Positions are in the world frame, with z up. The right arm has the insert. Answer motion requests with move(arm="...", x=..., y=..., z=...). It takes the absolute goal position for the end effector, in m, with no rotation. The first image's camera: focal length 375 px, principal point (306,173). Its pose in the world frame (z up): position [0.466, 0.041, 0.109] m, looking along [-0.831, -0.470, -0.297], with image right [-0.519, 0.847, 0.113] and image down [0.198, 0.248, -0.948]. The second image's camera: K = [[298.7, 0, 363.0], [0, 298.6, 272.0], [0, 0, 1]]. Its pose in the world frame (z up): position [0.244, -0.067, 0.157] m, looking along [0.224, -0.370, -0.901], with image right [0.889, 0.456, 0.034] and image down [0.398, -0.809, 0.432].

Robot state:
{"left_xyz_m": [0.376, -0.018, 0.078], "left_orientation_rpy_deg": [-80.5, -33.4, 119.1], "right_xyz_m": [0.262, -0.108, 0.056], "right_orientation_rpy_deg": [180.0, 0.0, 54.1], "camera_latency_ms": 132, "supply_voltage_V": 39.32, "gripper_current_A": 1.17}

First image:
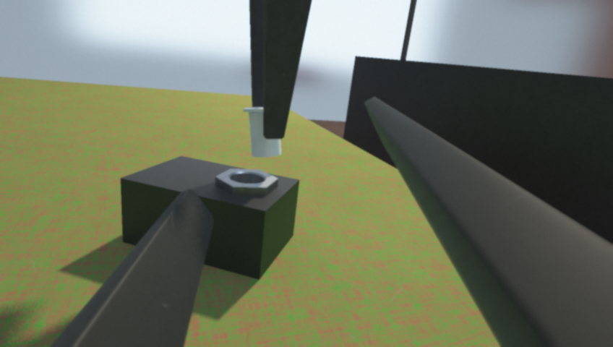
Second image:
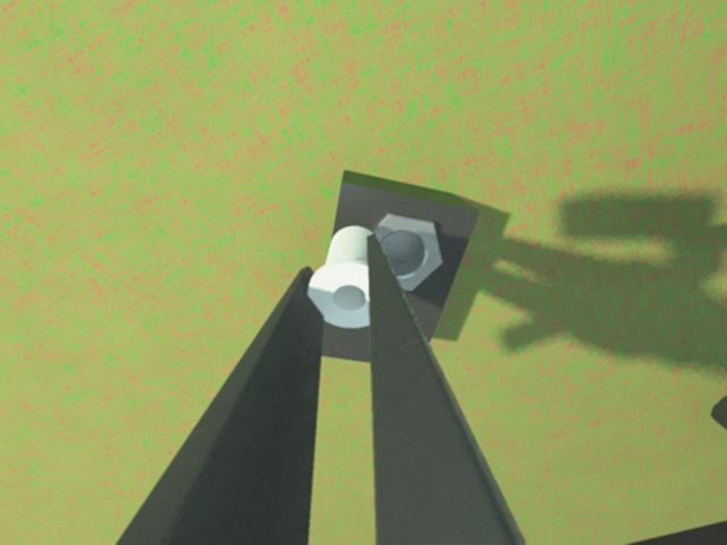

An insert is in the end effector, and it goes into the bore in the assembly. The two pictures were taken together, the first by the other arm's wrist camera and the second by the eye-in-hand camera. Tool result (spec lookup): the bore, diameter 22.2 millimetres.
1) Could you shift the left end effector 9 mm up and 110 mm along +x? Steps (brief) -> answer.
Now at [0.376, -0.018, 0.078]
Move by [0.110, 0.000, 0.009]
x: 0.376 + 0.110 = 0.486
y: -0.018 + 0.000 = -0.018
z: 0.078 + 0.009 = 0.087
Answer: move(arm="left", x=0.486, y=-0.018, z=0.087)
